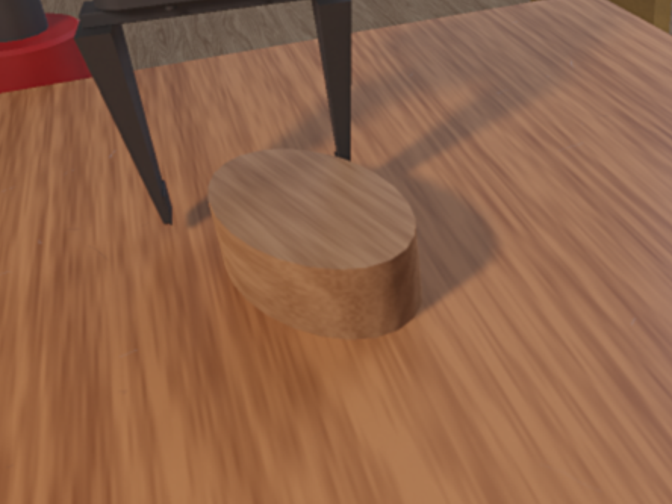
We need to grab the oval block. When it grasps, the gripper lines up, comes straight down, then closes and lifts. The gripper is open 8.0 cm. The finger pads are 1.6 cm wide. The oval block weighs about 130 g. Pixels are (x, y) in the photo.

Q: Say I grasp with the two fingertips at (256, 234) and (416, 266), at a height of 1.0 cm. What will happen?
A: A finger hits the oval block on the way in.
